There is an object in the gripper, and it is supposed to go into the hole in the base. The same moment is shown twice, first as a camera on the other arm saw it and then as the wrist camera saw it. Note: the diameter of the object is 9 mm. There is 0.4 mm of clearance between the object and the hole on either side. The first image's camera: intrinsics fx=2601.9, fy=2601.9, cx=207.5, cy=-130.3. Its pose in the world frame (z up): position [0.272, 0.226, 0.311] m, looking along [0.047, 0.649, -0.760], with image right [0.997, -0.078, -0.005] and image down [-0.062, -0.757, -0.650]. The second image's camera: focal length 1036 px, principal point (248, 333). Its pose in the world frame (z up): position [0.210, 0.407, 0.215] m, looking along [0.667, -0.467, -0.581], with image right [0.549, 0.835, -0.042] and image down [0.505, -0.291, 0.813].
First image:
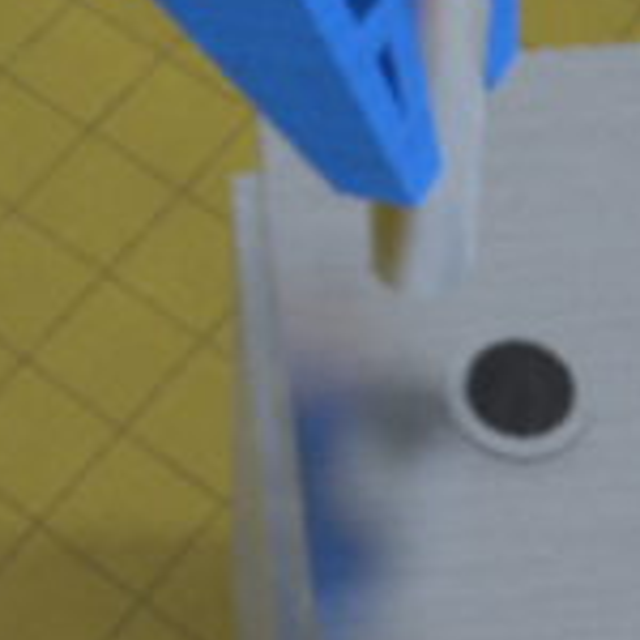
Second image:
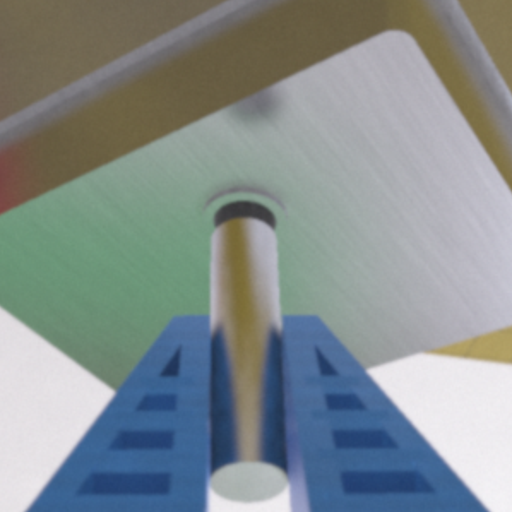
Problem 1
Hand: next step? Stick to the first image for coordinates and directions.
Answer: Swing the object's rear end 2 degrees to the right and 4 degrees toward the viewer, pivoting on its tip. Shift the object 10.1 mm to the right and 3.8 mm toward the viewer. Then push it straight in.
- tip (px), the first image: (419, 252)
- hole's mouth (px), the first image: (519, 388)
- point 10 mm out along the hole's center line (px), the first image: (529, 329)
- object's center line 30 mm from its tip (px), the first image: (429, 14)
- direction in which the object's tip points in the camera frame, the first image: [0.03, 0.71, 0.70]
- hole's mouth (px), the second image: (244, 222)
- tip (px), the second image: (243, 241)
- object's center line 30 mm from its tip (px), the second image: (247, 421)
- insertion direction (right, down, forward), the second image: [0.04, -0.81, 0.58]
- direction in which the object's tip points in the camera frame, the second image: [-0.02, -0.77, 0.63]
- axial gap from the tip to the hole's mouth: 13.2 mm
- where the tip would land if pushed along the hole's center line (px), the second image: (247, 172)
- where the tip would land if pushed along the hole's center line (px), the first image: (410, 332)
